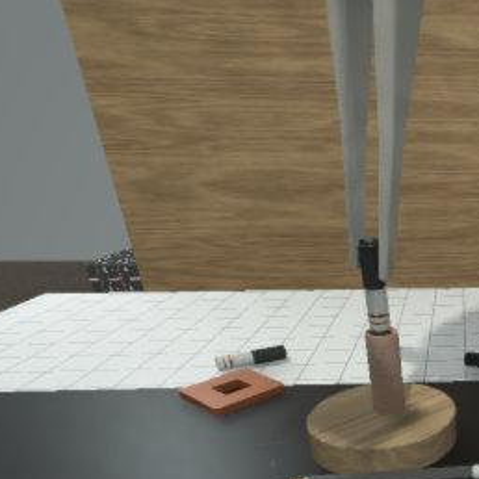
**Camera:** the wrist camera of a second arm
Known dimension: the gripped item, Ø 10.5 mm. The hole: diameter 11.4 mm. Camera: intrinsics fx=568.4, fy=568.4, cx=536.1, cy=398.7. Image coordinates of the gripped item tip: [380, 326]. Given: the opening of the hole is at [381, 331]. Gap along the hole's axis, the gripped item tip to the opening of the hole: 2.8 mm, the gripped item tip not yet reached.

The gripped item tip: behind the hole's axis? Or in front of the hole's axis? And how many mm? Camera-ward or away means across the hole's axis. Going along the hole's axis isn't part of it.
Hard to tell from this view: somewhere between 7 mm in front and 5 mm behind. A closer look or another angle would help.
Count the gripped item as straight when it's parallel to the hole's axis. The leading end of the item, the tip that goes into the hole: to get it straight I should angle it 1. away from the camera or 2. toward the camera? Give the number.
2
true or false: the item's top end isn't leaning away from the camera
true
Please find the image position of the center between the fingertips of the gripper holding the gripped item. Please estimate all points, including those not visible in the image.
[371, 272]
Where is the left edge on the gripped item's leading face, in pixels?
[370, 327]
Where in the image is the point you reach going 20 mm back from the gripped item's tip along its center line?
[375, 290]
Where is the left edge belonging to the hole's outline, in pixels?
[369, 332]
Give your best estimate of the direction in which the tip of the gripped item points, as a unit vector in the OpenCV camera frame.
[-0.04, 0.81, 0.59]
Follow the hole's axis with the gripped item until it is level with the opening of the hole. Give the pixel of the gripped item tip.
[380, 331]
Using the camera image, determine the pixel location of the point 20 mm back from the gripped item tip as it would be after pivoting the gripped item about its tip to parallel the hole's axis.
[376, 287]
